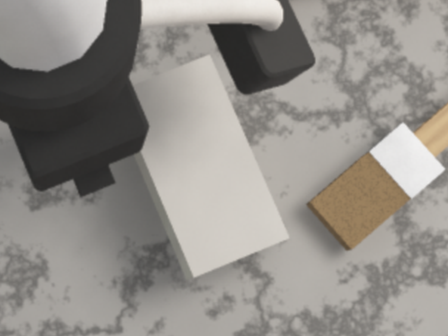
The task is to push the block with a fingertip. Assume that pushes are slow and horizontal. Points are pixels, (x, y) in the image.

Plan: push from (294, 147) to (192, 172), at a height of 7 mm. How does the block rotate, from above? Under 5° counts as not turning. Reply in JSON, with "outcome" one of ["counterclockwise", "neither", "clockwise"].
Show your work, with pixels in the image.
In the image, it goes mostly left.
The center of mass is at (197, 169).
The push's line passes through the center of mass.
Pushing left, through the center of mass, slides it with almost no turn.
Answer: {"outcome": "neither"}
